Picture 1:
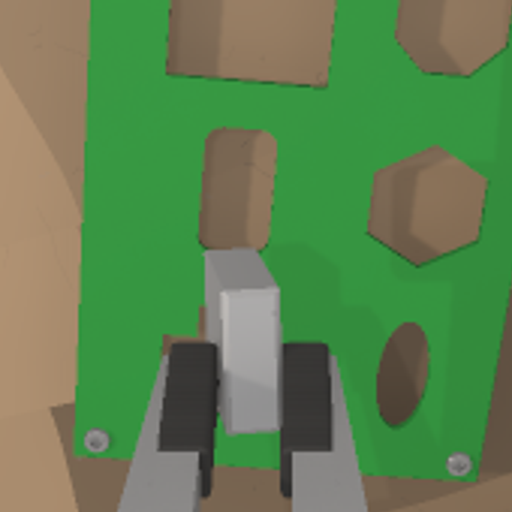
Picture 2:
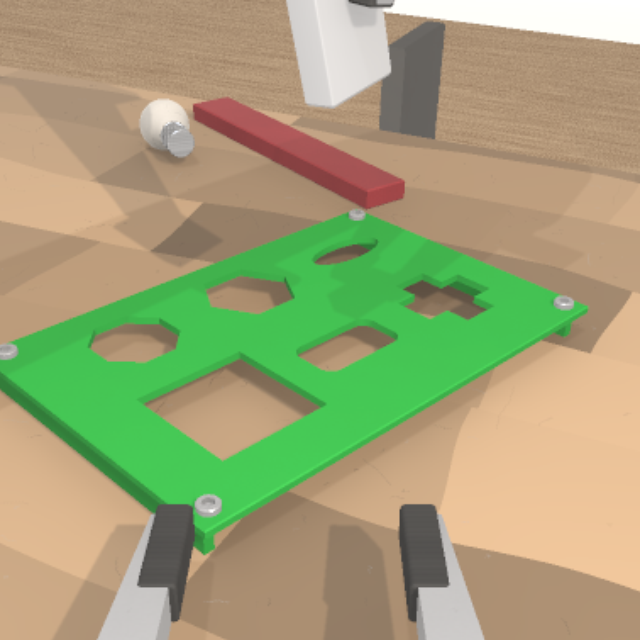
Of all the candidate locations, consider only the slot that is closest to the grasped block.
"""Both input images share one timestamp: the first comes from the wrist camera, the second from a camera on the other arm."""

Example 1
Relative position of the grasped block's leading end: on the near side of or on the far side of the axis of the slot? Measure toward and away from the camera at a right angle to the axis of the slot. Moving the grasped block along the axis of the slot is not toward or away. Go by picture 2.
Near side
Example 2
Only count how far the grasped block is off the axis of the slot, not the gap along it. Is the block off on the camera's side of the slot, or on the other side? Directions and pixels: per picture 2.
the camera's side
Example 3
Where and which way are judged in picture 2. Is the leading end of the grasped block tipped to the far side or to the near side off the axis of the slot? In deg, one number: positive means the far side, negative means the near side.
2.0
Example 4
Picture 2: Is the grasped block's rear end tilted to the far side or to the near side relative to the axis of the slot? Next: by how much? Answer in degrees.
2.0° to the near side
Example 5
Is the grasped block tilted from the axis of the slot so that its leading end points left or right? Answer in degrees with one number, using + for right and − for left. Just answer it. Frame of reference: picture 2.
11.4
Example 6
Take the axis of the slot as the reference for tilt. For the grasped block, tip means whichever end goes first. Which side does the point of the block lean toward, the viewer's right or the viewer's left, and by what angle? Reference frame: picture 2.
The viewer's right, 11.4°
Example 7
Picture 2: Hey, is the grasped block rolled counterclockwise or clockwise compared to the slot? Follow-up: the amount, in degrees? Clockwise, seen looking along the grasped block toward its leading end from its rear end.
5.5° counterclockwise
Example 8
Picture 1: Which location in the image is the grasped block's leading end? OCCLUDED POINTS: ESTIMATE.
x=231, y=312
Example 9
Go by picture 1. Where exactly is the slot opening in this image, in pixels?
x=237, y=192
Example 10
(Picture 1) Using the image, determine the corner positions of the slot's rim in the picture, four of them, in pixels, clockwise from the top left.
x=205, y=125, x=279, y=131, x=267, y=257, x=196, y=252
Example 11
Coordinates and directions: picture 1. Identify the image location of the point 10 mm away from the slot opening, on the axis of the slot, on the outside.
x=237, y=208
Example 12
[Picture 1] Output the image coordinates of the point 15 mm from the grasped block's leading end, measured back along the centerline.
x=242, y=340
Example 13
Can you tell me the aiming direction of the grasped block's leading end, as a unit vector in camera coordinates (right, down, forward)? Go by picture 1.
[-0.16, -0.23, 0.96]
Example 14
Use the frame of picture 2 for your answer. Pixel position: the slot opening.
x=347, y=343
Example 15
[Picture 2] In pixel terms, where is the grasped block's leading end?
x=349, y=90
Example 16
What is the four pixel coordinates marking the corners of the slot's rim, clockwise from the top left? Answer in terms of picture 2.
x=289, y=351, x=363, y=316, x=404, y=336, x=330, y=374
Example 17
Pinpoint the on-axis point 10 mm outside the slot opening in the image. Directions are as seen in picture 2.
x=349, y=312
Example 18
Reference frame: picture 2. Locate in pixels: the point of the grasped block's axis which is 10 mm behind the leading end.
x=342, y=47
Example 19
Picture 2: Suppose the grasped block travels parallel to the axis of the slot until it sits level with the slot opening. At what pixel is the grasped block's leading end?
x=339, y=350
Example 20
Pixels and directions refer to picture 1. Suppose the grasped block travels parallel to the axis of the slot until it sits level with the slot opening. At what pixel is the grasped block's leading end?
x=234, y=174
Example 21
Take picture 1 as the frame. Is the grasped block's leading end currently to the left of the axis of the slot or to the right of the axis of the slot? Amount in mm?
0.8 mm left
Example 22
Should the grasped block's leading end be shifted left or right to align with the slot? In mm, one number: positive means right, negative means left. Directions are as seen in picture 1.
0.8
